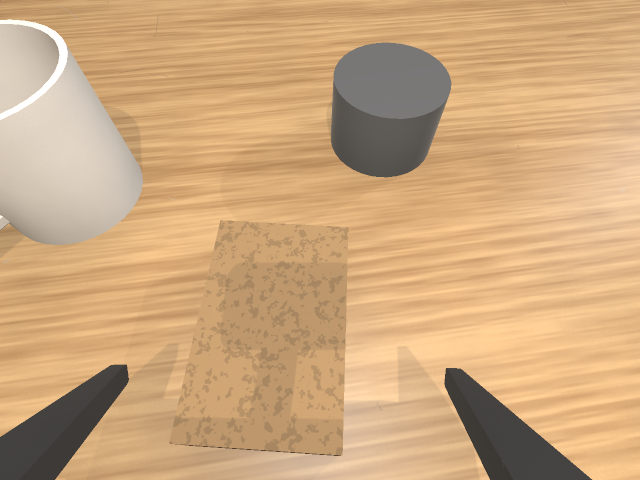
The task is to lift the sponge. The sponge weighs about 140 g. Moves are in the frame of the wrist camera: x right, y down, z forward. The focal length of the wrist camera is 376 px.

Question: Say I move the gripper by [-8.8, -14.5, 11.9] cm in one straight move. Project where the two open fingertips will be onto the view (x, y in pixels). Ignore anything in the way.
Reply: [85, 83] and [248, 85]

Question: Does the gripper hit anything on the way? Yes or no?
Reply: Yes

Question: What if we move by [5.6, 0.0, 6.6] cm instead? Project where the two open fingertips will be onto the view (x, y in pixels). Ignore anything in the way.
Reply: [305, 326] and [512, 328]

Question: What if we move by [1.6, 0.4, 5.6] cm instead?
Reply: [221, 338] and [439, 341]
